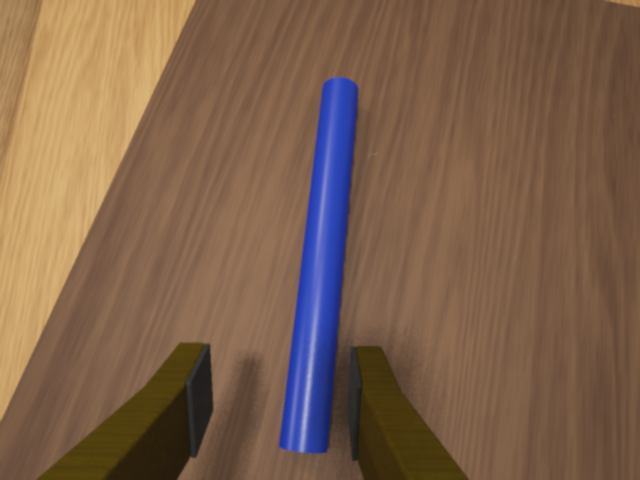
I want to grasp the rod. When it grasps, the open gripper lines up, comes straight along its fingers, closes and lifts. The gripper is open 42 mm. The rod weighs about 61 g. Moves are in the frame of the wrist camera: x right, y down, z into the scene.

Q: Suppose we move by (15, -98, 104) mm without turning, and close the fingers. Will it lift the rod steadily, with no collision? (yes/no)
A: yes

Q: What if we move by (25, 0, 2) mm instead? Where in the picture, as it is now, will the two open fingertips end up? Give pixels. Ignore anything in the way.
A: (292, 375) and (427, 378)

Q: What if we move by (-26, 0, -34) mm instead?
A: (61, 425) and (246, 428)
